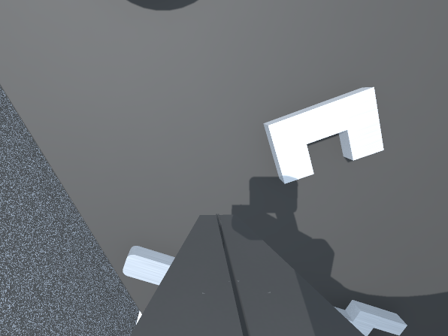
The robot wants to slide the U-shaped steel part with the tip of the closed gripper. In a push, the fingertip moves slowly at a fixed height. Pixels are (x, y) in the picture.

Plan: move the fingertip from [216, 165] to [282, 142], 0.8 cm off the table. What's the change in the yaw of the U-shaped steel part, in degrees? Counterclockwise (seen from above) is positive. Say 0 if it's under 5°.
0
